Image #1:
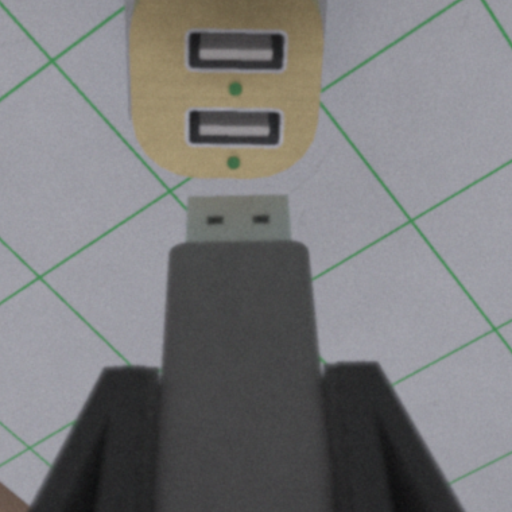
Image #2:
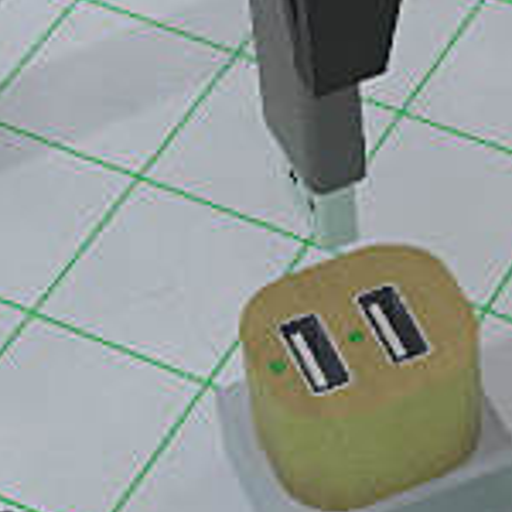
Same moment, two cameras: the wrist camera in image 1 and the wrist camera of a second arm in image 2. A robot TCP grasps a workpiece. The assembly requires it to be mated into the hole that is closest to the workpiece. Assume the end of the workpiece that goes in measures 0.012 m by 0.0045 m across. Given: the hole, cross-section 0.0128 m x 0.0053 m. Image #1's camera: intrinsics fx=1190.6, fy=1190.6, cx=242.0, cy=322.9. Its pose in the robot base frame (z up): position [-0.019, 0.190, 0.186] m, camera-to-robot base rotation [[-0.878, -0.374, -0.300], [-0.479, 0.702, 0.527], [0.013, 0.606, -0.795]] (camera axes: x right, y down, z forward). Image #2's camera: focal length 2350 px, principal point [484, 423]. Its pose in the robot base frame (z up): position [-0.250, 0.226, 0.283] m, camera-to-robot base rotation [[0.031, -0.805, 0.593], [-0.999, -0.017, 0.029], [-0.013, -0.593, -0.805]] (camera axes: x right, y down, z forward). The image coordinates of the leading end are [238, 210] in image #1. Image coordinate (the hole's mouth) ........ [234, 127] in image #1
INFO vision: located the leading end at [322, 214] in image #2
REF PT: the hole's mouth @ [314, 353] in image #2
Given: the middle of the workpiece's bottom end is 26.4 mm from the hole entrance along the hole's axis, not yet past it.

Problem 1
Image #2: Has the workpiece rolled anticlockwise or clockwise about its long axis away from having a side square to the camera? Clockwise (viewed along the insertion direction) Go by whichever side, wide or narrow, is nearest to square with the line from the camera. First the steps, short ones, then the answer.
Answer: Across its leading end, its midline runs from [305, 221] to [338, 208]
Square to the camera, that would run from [304, 216] to [340, 213]
So it's rolled about 21° anticlockwise
=> Anticlockwise
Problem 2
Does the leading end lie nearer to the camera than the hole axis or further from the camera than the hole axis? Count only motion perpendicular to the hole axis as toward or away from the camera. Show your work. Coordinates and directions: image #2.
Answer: Image #2: leading end at [322, 214], hole at [314, 353]
Image #1: leading end at [238, 210], hole at [234, 127]
Let g be the gap along the axis, d the offset away from image #2's camera, and s the offset to the right in image #2
s ≈ 2.9 mm
In image #2 it looks 17.0 mm out along the axis: 0.62 g + 0.78 d - 0.01 s = 17.0
In image #1 it looks 0.3 mm across the axis (right is positive): -0.94 d + 0.35 s = 0.3
Solving: g = 26.5 mm, d = 0.8 mm
=> Further
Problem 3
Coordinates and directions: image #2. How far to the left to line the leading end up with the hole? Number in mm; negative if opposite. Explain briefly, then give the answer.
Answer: Leading end at [322, 214], hole at [314, 353]
Gap along the axis ≈ 26.4 mm
Pushed straight in, it lands at [335, 346]
Its miss has a component of 21.7 px to the right
Scale that way ≈ 7.52 px/mm
Offset = 21.7 / 7.52 = 2.9 mm
=> +2.9
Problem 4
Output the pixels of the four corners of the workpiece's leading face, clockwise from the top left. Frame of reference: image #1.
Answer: [187, 195], [288, 193], [287, 225], [188, 227]
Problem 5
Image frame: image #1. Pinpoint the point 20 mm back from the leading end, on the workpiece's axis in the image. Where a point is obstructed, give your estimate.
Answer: [240, 310]
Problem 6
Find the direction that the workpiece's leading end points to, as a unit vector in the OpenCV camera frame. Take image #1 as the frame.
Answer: [-0.01, -0.61, 0.80]
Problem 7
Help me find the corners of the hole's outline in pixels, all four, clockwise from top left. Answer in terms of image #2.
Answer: [278, 326], [314, 313], [352, 380], [315, 394]
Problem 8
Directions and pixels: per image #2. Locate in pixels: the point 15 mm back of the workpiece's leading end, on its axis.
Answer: [313, 131]
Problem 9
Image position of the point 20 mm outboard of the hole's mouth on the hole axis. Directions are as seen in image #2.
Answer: [303, 255]
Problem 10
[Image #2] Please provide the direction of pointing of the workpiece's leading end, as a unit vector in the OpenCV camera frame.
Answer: [0.01, 0.59, 0.80]
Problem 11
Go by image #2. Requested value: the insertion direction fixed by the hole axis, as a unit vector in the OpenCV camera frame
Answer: [0.01, 0.59, 0.80]
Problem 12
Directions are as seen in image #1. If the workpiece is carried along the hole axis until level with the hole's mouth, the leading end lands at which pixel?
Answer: [236, 108]
